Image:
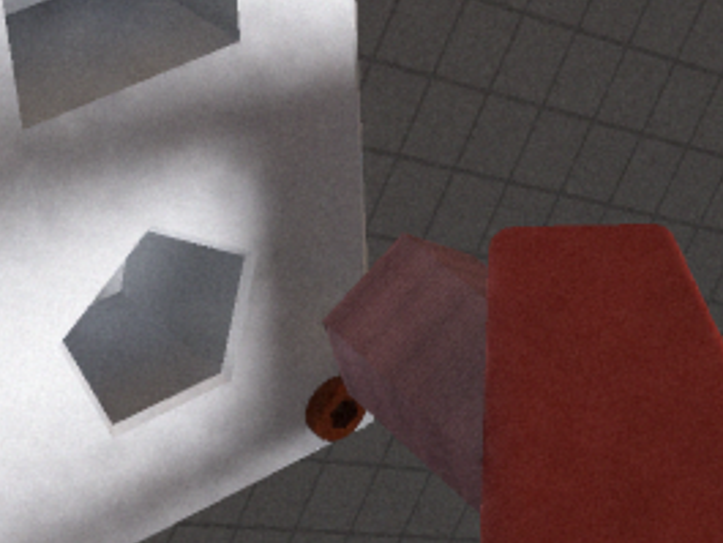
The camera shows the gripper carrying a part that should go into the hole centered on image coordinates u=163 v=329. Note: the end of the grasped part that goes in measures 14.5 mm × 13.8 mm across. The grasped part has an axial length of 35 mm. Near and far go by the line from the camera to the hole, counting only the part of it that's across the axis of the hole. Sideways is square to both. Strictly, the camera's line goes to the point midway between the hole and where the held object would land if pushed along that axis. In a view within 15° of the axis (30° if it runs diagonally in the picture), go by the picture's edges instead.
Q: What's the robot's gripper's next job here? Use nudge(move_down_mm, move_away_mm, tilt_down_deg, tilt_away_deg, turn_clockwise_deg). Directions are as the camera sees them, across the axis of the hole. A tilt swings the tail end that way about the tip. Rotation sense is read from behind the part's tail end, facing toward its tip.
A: nudge(12.0, -8.8, -4, -3, -2)
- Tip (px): [397, 311]
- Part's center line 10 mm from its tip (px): [480, 382]
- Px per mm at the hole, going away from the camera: 9.1
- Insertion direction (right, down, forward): [-0.55, -0.46, 0.69]
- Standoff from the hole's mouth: 10.5 mm
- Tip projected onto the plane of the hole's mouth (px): [315, 254]
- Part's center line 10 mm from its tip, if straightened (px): [482, 371]
